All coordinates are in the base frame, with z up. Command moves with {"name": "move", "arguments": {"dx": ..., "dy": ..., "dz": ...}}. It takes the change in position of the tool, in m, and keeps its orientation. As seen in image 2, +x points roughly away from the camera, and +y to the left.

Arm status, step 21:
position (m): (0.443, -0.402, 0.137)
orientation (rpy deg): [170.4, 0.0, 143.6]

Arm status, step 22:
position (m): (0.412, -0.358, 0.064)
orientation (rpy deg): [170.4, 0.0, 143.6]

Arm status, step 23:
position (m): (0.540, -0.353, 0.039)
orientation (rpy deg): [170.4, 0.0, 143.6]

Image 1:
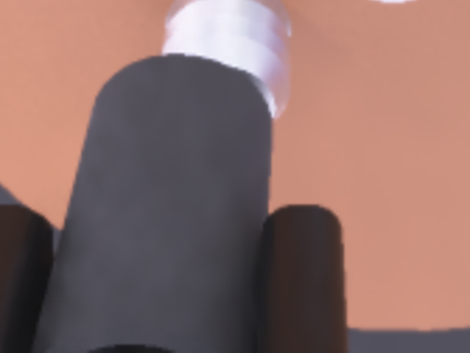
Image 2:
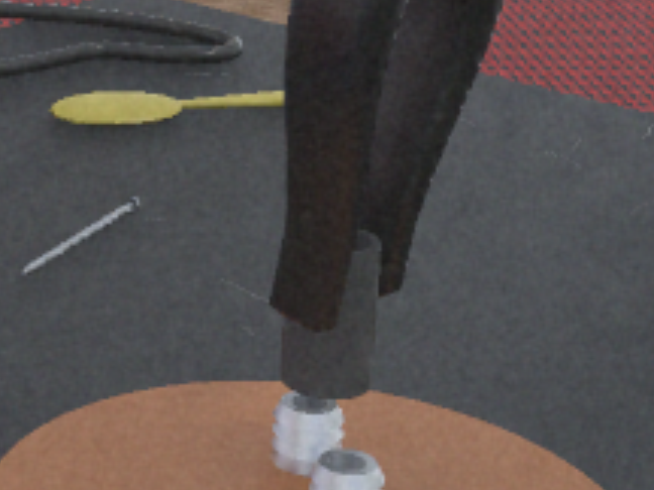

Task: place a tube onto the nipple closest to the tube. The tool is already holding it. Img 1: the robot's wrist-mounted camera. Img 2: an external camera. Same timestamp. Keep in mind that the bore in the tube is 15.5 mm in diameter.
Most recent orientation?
[170.4, 0.0, 143.6]

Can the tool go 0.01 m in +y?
{"name": "move", "arguments": {"dx": 0.000, "dy": 0.010, "dz": 0.000}}

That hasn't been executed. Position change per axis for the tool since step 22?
(0.128, 0.005, -0.025)
